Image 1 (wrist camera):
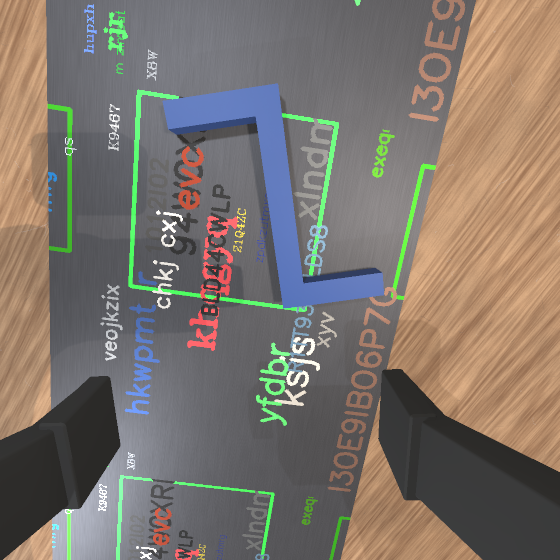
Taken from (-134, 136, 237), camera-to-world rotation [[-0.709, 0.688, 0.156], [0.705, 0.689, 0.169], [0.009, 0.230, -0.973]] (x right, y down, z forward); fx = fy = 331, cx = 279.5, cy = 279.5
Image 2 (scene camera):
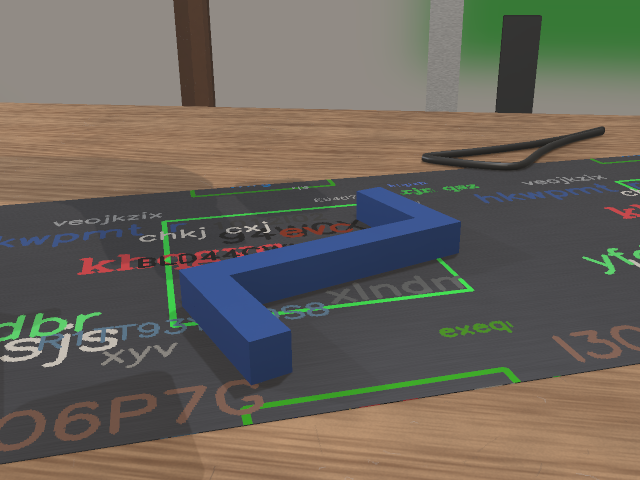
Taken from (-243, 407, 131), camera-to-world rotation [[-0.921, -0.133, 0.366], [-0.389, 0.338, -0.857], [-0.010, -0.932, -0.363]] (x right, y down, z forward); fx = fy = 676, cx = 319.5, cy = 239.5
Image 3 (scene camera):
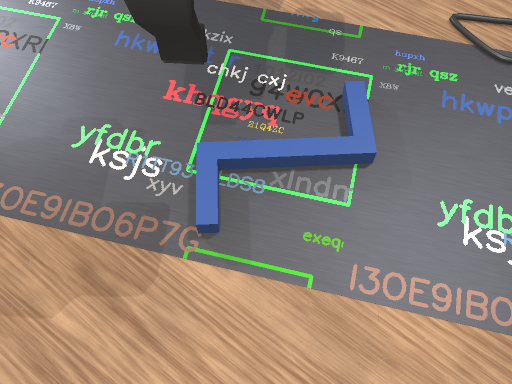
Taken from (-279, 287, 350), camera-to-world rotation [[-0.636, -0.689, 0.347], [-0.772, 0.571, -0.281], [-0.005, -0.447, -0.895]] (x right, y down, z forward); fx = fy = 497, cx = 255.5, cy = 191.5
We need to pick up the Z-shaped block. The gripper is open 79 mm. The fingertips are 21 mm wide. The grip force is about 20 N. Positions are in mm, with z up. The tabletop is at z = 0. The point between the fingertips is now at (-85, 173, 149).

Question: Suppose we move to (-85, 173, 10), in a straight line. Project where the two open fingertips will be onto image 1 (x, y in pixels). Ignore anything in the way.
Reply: (208, 290) and (320, 288)

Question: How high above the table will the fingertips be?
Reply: 10 mm

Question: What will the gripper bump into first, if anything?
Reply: The Z-shaped block
